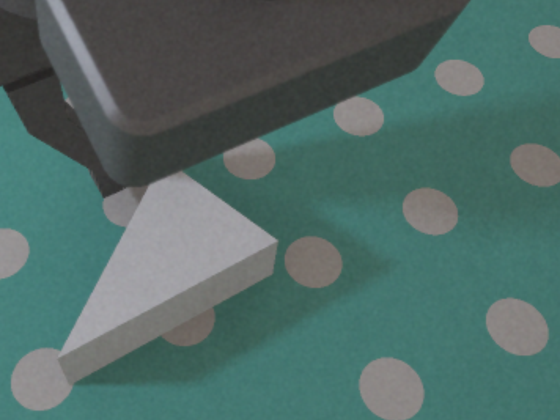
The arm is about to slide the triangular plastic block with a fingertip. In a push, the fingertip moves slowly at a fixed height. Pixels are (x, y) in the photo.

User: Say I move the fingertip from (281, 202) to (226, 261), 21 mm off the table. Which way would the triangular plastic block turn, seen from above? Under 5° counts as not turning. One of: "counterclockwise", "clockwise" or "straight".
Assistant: clockwise
